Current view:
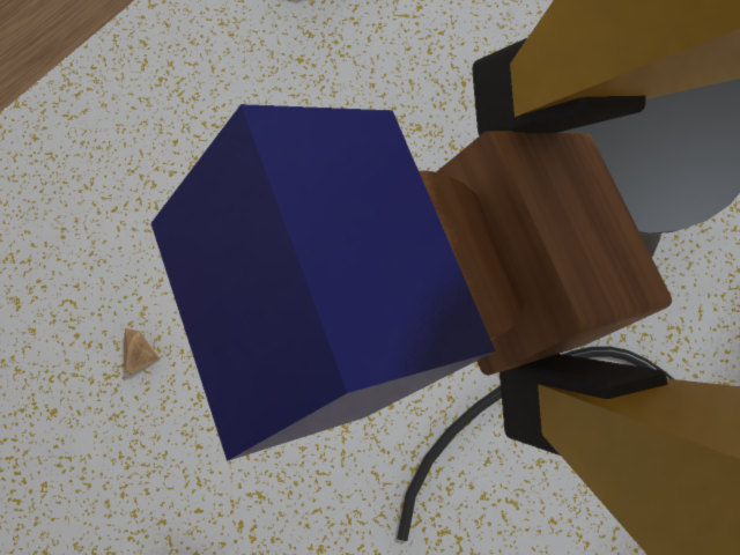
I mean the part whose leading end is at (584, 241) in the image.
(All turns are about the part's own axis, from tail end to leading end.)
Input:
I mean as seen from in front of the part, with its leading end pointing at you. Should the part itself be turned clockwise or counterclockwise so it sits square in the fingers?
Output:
Counterclockwise

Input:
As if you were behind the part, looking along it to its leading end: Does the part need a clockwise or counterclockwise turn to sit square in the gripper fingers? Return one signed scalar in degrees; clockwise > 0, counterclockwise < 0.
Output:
24
